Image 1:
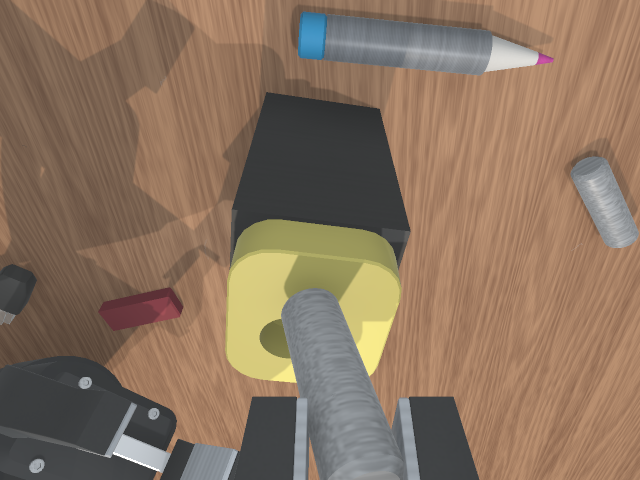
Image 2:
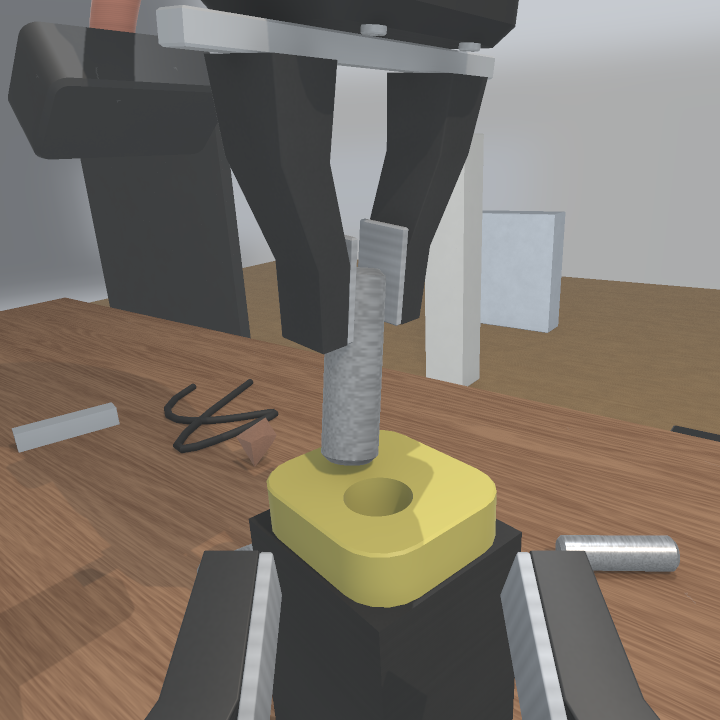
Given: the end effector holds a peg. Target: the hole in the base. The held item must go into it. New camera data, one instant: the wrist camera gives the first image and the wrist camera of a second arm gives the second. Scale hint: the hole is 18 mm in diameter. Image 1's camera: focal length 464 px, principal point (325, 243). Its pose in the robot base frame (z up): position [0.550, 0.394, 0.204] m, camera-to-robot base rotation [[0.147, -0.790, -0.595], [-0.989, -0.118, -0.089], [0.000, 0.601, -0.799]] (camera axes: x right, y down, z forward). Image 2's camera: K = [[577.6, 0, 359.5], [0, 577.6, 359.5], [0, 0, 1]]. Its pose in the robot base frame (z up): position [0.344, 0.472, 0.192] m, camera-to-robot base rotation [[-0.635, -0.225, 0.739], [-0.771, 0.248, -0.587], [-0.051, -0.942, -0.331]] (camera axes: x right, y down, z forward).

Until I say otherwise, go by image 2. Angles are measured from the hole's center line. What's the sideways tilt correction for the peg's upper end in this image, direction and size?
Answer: Left, 5.4°
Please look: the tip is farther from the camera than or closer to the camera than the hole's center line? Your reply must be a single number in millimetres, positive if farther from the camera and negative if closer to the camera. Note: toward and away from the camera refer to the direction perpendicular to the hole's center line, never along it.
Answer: 15
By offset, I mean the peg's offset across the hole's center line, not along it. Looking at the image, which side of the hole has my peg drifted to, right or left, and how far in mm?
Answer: Left, 7 mm
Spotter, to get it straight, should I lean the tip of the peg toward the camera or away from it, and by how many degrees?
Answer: Away from the camera, 13.3°
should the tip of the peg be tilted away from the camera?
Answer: yes
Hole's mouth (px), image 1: (289, 339)
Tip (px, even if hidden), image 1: (309, 307)
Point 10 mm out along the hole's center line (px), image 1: (287, 366)
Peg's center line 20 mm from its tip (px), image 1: (325, 359)
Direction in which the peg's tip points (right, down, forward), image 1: [-0.23, -0.51, 0.83]
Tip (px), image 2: (349, 459)
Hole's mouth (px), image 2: (378, 496)
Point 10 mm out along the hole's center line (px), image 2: (376, 461)
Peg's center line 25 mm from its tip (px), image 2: (352, 371)
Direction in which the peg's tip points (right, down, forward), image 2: [-0.04, 0.99, 0.10]
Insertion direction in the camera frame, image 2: [0.05, 0.94, 0.33]
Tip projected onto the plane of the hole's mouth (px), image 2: (350, 467)
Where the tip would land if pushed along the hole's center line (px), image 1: (309, 301)
